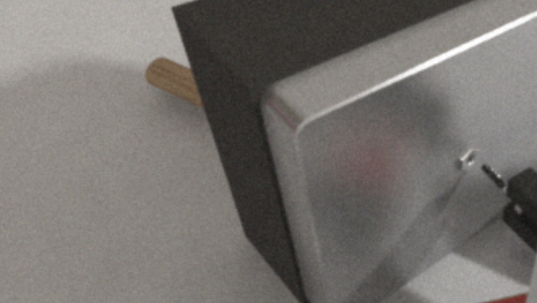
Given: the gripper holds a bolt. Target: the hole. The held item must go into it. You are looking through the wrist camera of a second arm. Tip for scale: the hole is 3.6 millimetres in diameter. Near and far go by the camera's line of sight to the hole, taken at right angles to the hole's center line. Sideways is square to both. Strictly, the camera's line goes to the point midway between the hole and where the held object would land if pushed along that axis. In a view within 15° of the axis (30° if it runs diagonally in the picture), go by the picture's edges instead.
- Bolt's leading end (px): (483, 165)
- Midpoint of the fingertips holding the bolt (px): (515, 193)
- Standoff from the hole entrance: 2.9 mm
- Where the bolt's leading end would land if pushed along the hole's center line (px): (478, 160)
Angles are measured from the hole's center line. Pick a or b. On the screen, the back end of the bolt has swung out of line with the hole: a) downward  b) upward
a
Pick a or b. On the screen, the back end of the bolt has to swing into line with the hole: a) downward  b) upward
b
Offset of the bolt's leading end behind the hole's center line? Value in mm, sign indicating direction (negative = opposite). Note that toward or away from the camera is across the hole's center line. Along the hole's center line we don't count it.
4.4
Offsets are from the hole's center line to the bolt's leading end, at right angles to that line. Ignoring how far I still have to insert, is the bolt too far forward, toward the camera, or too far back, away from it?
It's too far back.
